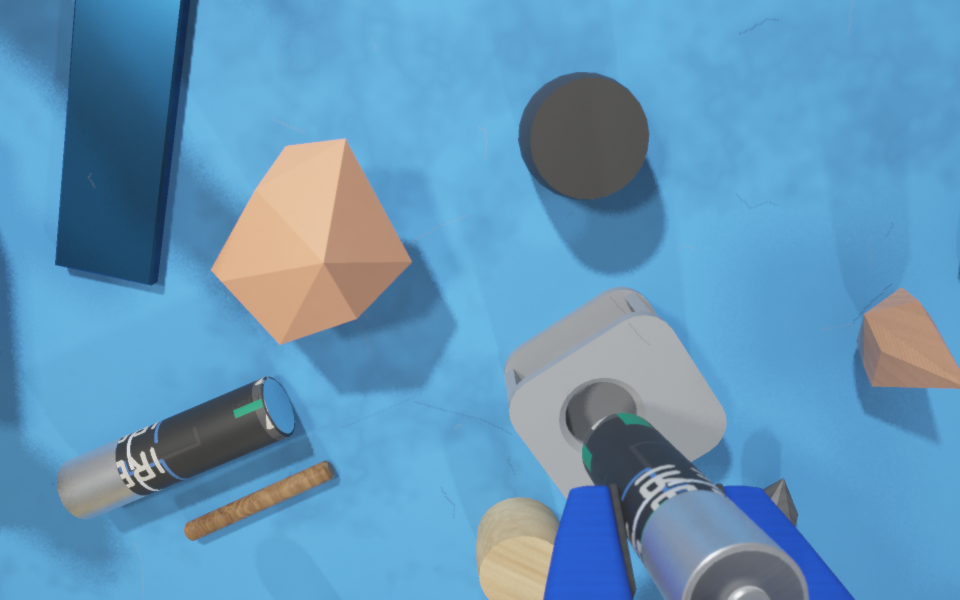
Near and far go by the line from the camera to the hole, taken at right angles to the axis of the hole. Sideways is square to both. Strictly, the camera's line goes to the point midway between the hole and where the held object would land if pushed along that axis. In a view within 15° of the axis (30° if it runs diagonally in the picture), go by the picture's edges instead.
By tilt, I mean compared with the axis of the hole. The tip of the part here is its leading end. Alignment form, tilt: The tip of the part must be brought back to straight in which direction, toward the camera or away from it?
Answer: The tip must be brought back 7° toward the camera.
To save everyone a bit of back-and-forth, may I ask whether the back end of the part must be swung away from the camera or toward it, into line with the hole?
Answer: Away
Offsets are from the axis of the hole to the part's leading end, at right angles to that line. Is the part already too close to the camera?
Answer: Yes
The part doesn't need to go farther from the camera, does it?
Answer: Yes, it does.
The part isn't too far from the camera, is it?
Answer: No, it isn't.
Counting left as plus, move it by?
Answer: 1 mm
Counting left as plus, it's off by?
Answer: -1 mm
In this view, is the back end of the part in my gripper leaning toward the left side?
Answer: No
